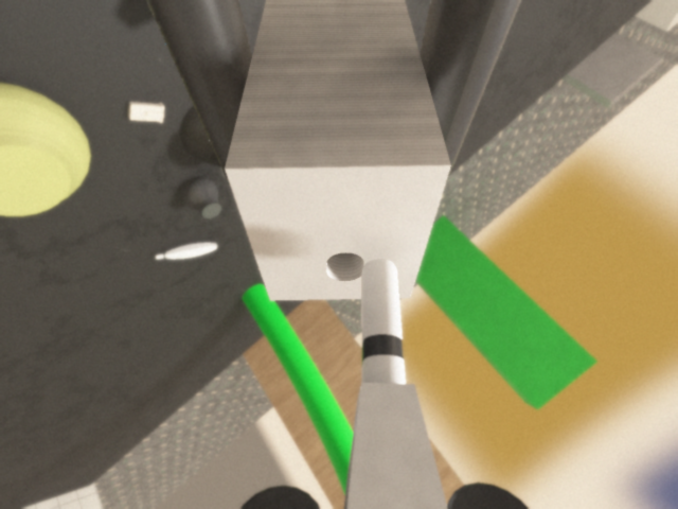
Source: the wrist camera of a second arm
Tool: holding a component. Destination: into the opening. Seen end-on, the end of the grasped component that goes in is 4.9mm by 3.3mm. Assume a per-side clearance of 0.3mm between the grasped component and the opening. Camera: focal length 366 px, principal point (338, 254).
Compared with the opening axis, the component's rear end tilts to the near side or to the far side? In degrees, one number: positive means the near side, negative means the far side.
-1
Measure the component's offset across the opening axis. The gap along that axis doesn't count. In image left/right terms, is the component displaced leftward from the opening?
No
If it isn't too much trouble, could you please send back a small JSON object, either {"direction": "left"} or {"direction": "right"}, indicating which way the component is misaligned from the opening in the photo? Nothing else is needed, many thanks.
{"direction": "right"}
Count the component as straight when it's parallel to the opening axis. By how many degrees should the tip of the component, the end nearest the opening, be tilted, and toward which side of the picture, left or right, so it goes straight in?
2° to the left
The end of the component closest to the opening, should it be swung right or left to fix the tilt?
It should be swung left.
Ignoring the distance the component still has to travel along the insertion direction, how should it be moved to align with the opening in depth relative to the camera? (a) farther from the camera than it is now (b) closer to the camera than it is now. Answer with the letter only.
a
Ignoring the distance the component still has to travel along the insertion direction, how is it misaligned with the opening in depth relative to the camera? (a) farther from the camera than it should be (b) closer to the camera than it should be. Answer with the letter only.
b
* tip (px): (378, 271)
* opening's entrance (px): (345, 267)
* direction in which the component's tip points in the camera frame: [0.03, -0.83, 0.56]
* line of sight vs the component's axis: 58°
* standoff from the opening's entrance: 2.3 mm
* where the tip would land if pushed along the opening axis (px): (376, 251)
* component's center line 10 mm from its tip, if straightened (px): (387, 374)
